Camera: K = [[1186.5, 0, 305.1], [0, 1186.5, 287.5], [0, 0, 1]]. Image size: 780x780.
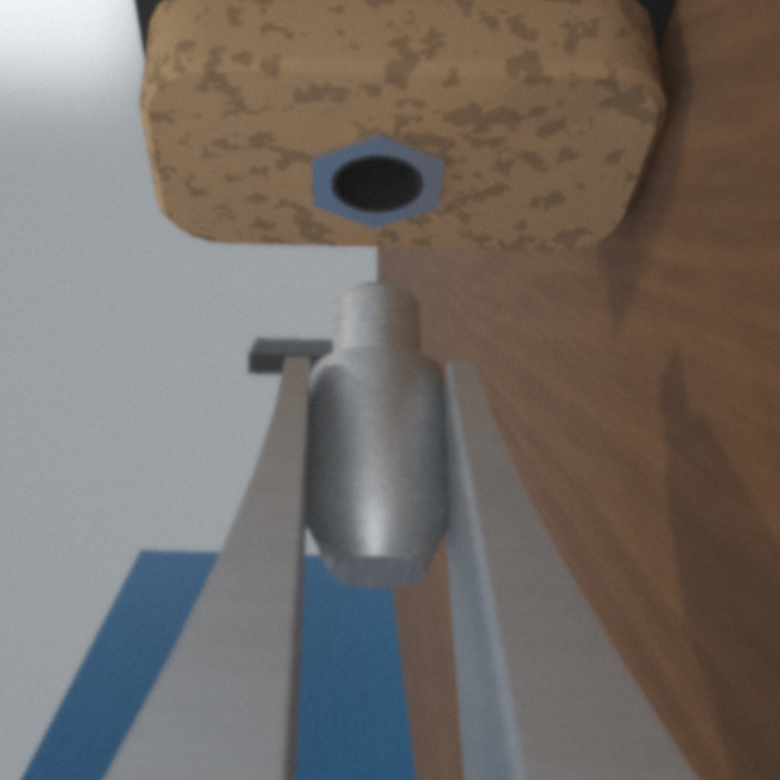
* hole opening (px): (377, 184)
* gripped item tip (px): (376, 297)
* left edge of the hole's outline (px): (335, 185)
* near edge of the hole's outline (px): (377, 158)
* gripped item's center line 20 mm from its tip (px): (377, 415)
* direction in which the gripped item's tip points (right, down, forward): [0.03, -0.84, 0.54]
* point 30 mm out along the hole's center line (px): (377, 342)
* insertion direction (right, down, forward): [0.03, -0.84, 0.55]
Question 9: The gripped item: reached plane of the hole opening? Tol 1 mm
no
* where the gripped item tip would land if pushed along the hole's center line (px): (376, 178)
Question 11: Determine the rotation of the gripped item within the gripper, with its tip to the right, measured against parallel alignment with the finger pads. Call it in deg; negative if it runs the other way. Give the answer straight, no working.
0
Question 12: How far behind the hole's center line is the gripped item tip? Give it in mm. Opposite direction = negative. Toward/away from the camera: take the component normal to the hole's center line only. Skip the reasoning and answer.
-1.7
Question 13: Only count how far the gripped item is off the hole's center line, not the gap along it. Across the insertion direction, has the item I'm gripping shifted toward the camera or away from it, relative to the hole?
It has shifted toward the camera.
